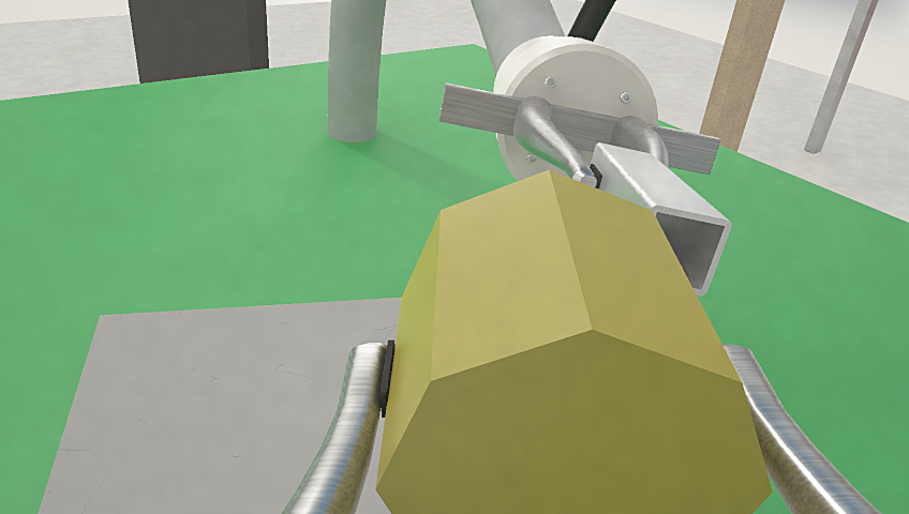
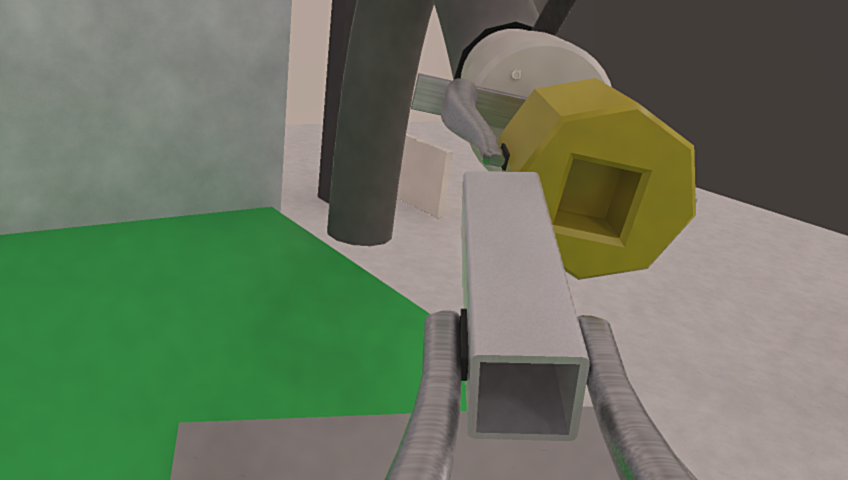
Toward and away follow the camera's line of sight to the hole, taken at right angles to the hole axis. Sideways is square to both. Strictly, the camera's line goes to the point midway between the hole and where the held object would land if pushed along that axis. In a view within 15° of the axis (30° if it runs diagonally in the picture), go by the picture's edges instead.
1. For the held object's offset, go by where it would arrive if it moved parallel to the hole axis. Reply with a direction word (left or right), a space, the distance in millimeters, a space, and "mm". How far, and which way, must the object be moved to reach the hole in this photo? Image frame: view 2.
right 24.9 mm
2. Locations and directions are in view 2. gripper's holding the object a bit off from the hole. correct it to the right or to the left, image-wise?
to the right
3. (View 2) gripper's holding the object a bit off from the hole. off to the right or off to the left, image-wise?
to the left
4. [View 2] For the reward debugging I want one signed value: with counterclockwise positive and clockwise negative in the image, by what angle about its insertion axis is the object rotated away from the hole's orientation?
12°
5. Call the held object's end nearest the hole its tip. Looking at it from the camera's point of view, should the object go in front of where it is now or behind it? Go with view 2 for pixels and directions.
behind
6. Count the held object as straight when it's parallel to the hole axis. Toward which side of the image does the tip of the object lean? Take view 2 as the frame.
Right
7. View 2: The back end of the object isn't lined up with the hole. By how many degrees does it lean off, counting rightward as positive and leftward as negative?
-6°
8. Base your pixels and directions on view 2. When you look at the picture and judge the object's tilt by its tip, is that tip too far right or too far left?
The tip is too far right.
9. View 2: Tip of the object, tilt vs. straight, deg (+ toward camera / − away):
7°
